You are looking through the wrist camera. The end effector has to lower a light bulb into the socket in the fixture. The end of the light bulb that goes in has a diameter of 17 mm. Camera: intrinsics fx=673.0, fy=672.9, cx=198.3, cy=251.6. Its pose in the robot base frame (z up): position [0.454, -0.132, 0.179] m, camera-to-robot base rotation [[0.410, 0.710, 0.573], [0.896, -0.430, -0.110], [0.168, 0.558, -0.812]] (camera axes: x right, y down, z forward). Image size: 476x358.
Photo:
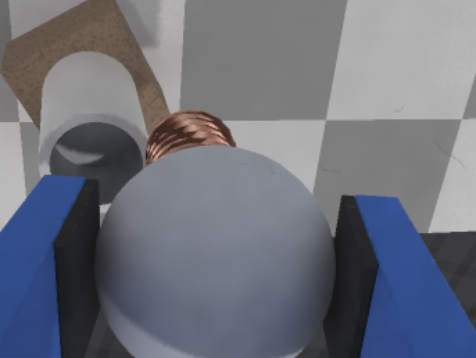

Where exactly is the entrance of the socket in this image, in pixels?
[96, 165]
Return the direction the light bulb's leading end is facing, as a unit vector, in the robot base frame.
[0.03, 0.06, -1.00]
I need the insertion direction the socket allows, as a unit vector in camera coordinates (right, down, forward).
[-0.17, -0.56, 0.81]
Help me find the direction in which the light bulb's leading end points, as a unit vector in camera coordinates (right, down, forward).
[-0.10, -0.56, 0.82]
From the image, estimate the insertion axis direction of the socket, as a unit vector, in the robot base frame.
[0.00, 0.00, -1.00]
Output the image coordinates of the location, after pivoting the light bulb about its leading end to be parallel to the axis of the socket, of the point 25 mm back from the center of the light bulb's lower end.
[215, 220]
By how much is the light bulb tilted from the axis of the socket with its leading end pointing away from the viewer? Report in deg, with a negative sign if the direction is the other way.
0.8
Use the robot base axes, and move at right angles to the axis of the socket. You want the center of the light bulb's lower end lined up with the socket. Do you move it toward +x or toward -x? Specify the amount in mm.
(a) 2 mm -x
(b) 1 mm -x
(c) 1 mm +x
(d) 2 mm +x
a
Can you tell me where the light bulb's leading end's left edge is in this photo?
[149, 157]
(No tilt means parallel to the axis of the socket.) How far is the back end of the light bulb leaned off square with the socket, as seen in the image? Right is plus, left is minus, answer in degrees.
-3.7°
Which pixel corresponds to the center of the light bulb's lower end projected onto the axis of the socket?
[98, 185]
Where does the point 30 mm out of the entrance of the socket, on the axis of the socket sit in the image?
[105, 249]
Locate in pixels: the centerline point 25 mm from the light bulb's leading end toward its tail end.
[204, 220]
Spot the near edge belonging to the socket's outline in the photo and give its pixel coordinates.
[85, 123]
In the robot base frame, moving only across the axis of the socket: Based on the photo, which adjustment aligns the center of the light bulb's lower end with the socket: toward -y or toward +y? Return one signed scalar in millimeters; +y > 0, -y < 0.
-18
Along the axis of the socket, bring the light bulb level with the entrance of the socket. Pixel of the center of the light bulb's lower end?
[183, 131]
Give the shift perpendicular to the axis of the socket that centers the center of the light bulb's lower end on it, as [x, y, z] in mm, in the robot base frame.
[-1.8, -18.2, 0.0]
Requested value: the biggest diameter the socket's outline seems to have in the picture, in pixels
93
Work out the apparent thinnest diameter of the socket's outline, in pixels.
83
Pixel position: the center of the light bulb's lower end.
[189, 150]
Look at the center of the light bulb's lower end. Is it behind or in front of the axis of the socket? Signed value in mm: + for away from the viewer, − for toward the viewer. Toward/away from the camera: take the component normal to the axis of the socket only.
-3
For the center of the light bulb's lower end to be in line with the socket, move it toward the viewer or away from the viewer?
Away
